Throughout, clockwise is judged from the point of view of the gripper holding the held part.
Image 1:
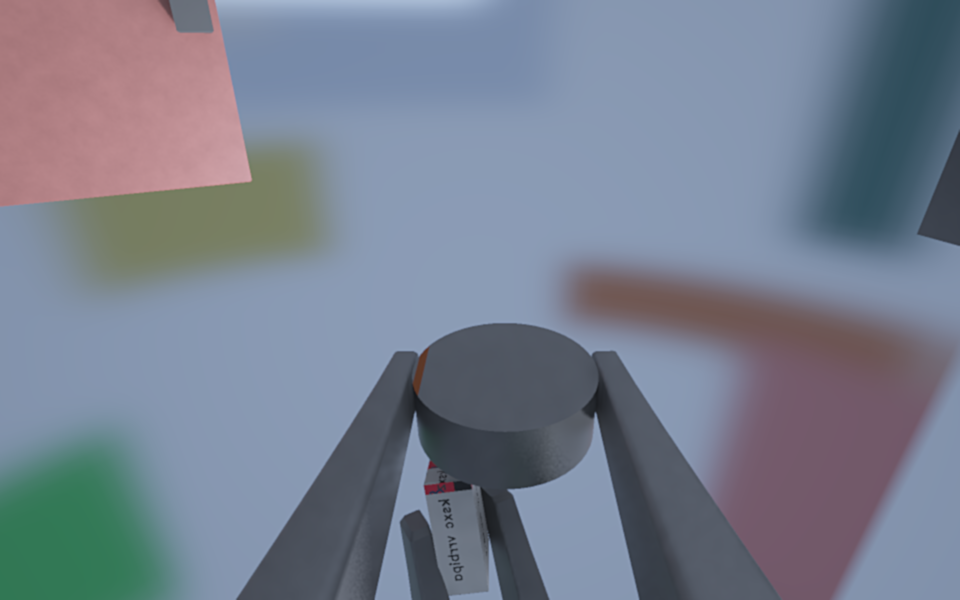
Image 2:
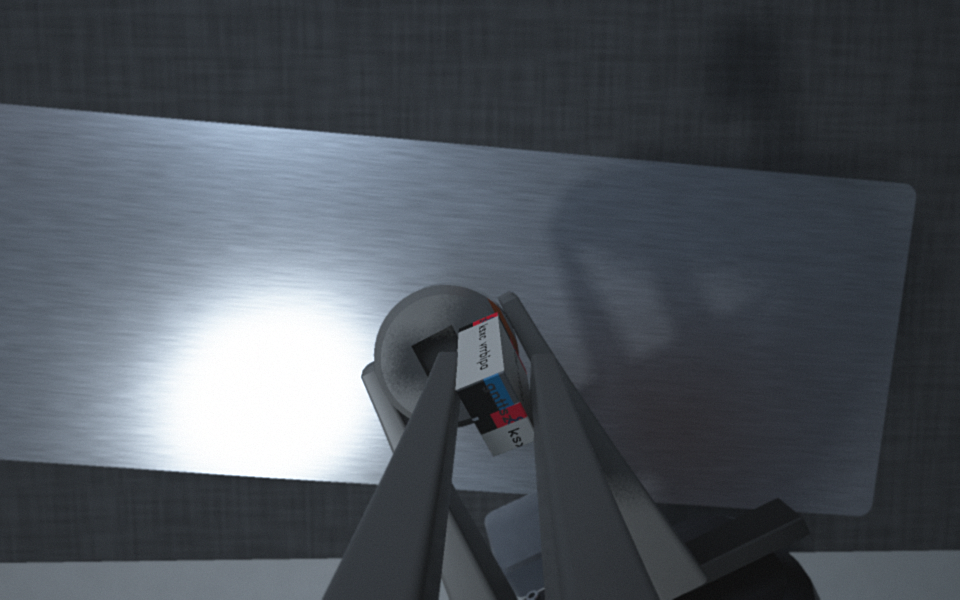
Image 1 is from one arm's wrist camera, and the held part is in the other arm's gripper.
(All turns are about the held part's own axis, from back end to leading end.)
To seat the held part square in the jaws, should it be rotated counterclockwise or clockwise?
Clockwise
